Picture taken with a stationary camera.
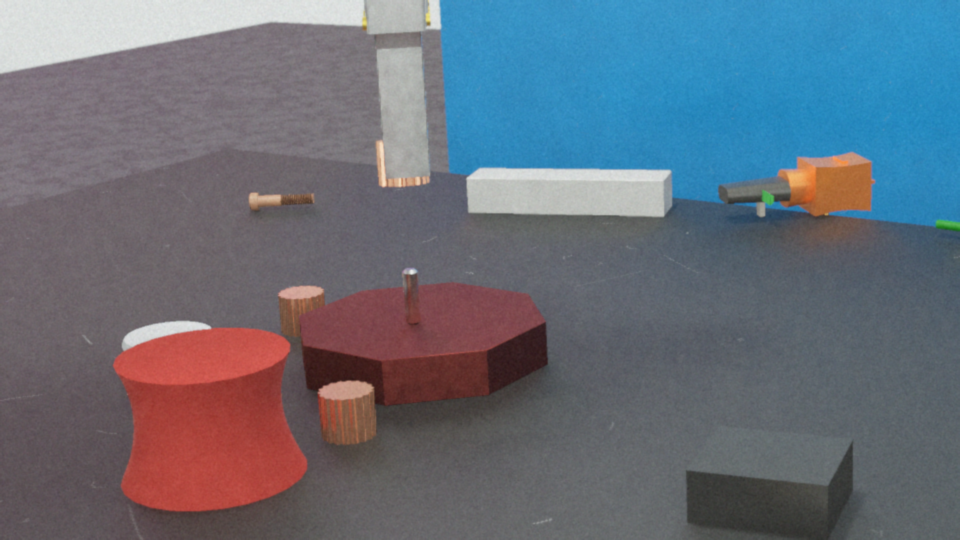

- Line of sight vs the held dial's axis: 84 degrees
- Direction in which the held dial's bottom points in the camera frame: [0.06, 0.98, 0.17]
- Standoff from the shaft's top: 31.4 mm
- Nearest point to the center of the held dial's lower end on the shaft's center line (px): (404, 185)
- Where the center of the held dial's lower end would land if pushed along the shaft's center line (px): (409, 266)
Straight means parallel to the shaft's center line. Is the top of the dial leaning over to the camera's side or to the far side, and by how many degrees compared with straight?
To the far side, 6 degrees.
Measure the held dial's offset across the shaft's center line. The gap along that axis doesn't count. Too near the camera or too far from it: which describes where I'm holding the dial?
Too far from it.
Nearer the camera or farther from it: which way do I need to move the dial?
Nearer the camera.
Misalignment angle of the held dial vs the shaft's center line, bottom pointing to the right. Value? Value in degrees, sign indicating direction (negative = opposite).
0
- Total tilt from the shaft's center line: 6 degrees
